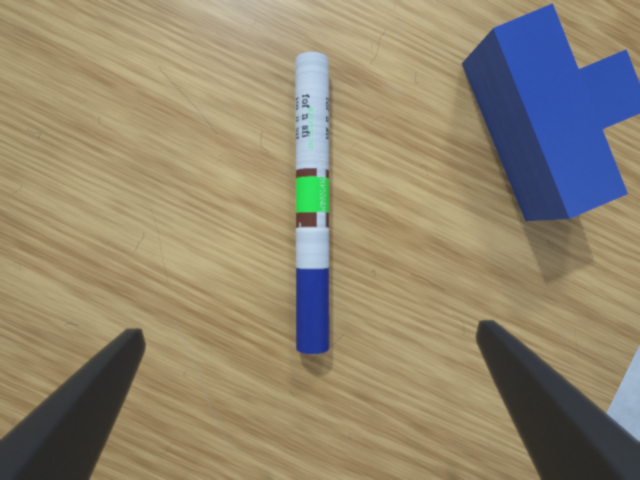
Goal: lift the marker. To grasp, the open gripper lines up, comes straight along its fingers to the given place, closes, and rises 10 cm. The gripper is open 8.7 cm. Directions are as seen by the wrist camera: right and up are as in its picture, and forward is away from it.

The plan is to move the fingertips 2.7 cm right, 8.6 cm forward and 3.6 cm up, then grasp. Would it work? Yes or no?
Yes

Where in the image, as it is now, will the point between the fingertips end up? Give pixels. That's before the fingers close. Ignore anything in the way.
(369, 216)

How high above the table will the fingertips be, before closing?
0.6 cm
